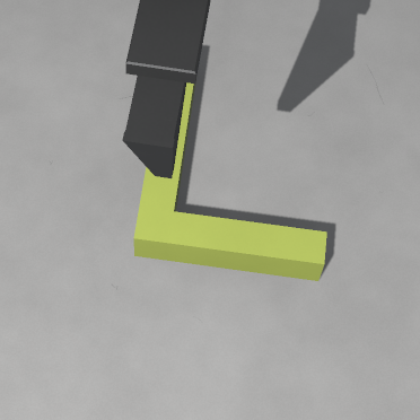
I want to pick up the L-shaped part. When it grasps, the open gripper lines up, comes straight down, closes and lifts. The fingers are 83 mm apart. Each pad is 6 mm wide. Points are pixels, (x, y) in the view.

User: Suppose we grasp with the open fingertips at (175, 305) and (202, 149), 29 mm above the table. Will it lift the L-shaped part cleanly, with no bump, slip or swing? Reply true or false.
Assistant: false
